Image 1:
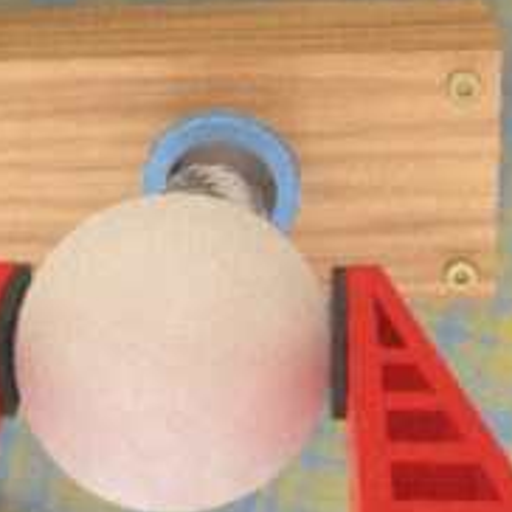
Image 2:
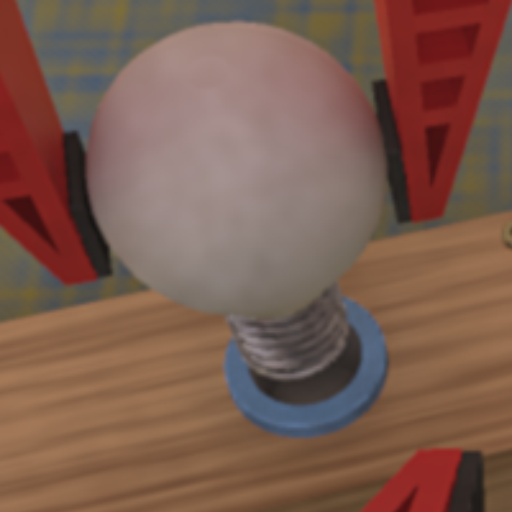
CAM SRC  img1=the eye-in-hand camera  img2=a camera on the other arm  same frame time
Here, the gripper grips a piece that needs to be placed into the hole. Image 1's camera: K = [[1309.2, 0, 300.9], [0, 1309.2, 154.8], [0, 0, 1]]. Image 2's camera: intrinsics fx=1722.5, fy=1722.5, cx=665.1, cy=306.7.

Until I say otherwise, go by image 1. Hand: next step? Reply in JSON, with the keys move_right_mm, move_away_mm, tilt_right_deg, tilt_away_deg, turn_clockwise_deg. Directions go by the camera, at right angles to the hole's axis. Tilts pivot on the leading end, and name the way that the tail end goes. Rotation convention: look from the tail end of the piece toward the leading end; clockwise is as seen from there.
{"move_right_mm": 0.8, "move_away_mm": -0.3, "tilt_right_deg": 2, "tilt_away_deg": 1, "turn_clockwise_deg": 0}
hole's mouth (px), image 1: [220, 193]
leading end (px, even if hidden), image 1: [211, 213]
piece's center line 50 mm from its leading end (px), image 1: [162, 400]
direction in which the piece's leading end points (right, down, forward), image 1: [0.05, -0.38, 0.92]
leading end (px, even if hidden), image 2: [293, 334]
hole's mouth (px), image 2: [305, 356]
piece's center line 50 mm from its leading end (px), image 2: [221, 115]
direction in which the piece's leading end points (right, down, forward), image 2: [0.00, 0.56, 0.83]
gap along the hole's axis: 6.6 mm
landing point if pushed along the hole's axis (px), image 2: [300, 358]
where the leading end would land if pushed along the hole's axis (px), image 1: [215, 194]

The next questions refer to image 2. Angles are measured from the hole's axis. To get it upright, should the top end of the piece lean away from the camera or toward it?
toward

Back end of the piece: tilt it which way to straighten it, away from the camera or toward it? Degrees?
Toward the camera, 2°
